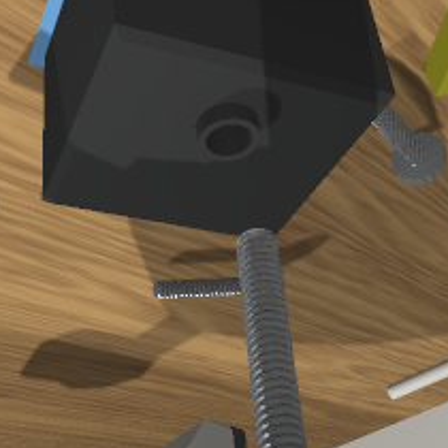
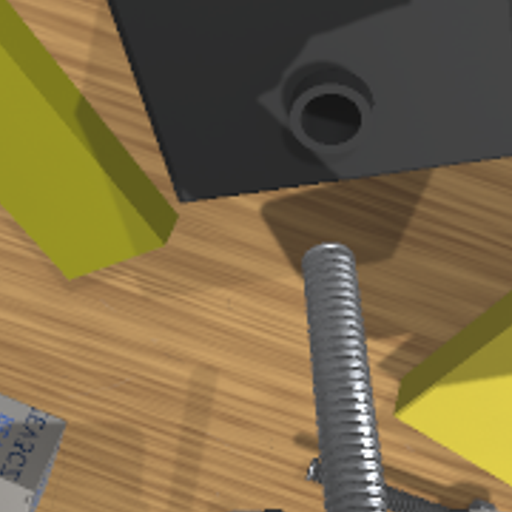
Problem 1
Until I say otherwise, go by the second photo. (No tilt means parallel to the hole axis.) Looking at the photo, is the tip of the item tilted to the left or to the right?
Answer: To the left.
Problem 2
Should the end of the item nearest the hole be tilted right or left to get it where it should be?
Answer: right
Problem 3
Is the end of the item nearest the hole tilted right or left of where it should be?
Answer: left
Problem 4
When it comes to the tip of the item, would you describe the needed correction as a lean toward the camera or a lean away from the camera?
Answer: Away
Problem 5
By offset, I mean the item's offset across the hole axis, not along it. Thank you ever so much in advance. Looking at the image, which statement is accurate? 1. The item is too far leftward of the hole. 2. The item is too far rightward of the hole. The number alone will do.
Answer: 2
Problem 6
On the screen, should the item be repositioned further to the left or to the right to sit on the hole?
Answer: It should be repositioned further to the left.
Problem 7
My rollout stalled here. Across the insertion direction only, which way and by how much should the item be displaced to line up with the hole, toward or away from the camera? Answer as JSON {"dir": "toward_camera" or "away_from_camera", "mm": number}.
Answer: {"dir": "toward_camera", "mm": 4}
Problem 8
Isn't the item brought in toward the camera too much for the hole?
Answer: No
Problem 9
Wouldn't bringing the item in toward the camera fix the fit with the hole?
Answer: Yes
